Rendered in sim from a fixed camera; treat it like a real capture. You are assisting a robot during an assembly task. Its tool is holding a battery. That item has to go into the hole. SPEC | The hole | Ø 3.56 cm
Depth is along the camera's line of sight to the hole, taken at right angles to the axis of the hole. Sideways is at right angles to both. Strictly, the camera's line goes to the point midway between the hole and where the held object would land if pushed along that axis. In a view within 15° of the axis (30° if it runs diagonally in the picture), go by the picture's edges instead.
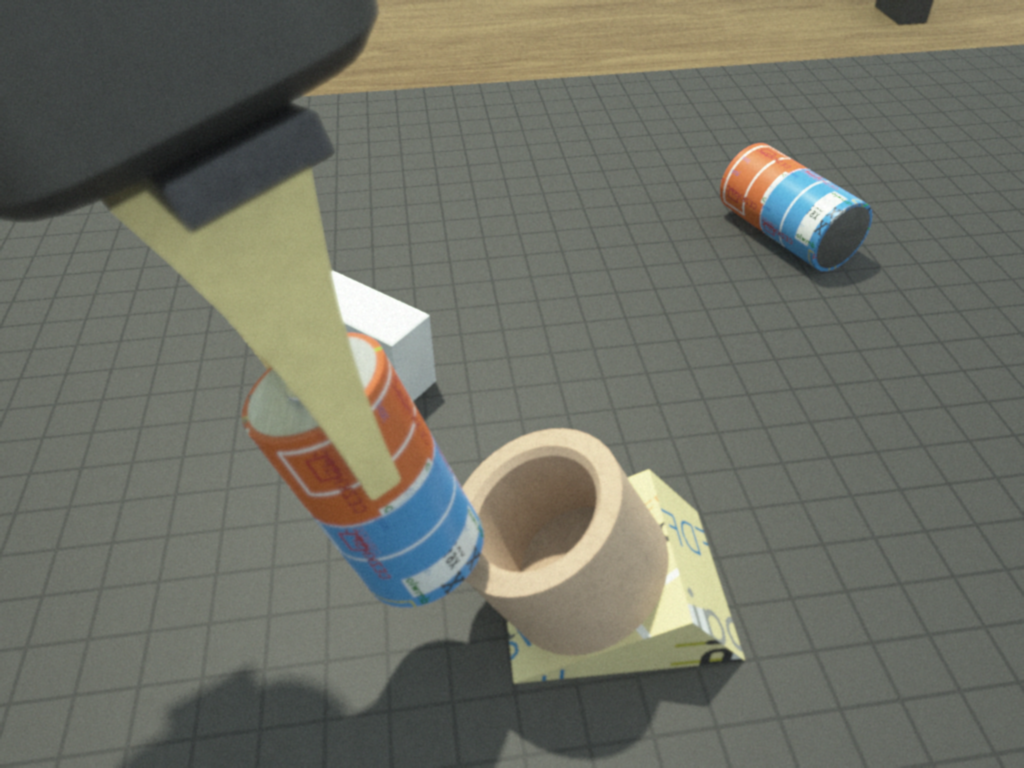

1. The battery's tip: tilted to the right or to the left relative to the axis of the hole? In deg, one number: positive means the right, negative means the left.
-9

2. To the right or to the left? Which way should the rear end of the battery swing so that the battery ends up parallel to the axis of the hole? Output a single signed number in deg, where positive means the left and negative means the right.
9

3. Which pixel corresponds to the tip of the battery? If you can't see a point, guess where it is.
[424, 551]

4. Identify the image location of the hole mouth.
[531, 507]

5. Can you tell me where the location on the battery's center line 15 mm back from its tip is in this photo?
[400, 516]

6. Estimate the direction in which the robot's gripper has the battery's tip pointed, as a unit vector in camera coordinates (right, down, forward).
[0.32, 0.71, 0.63]

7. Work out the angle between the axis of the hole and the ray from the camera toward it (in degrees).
43°

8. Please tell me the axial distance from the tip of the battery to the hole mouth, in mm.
9.6 mm

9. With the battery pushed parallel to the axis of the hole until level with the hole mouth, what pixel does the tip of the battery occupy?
[443, 569]

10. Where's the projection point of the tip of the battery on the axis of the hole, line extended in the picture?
[514, 487]

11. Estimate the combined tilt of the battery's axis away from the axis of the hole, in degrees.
9°
